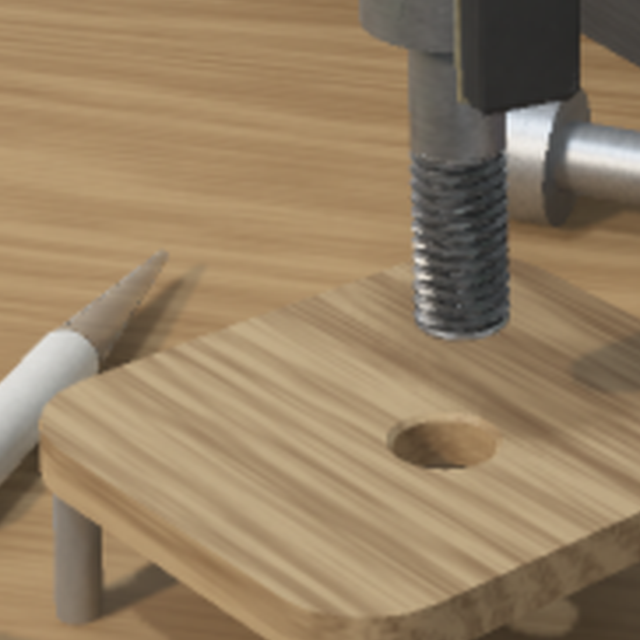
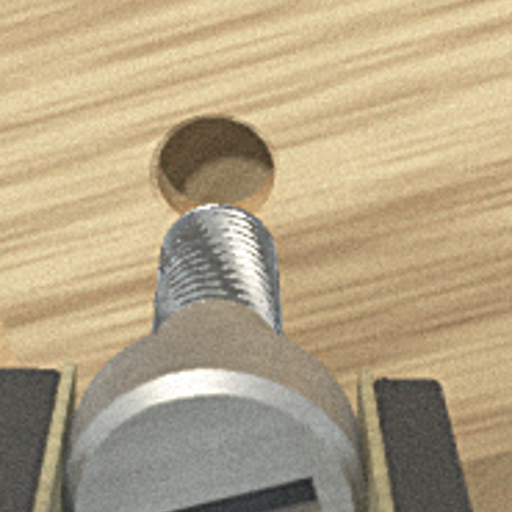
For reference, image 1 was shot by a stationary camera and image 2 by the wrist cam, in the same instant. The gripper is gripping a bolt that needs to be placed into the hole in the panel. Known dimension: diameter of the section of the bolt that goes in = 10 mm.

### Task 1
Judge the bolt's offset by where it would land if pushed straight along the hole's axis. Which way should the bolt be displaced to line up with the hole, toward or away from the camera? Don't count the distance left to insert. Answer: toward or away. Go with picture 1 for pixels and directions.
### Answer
toward

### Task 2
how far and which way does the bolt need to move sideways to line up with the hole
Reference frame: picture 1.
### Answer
1.6 mm left

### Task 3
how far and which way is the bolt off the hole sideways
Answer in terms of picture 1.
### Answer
1.6 mm right

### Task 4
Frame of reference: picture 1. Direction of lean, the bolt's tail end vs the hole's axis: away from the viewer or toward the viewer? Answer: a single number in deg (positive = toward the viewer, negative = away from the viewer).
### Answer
0
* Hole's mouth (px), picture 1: (444, 440)
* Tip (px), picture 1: (462, 320)
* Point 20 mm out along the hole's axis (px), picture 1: (447, 262)
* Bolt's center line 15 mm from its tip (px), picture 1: (459, 185)
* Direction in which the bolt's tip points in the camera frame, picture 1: [0.01, 0.96, 0.29]
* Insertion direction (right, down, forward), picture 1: [-0.02, 0.96, 0.29]
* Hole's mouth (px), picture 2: (215, 175)
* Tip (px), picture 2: (218, 256)
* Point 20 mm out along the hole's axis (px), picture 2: (210, 270)
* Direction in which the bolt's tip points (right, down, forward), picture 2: [0.05, -0.27, 0.96]
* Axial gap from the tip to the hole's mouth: 12.9 mm
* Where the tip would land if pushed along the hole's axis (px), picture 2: (220, 196)
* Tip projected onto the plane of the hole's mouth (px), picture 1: (460, 434)

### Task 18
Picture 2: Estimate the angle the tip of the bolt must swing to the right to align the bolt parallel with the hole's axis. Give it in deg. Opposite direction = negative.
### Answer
0

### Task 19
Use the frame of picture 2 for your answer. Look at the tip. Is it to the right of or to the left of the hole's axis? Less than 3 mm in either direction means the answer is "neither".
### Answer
neither

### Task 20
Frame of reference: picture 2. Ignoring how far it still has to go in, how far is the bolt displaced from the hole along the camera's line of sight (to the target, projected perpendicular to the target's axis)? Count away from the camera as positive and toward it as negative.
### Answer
+2.0 mm

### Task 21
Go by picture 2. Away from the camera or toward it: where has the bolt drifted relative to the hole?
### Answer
Away from it
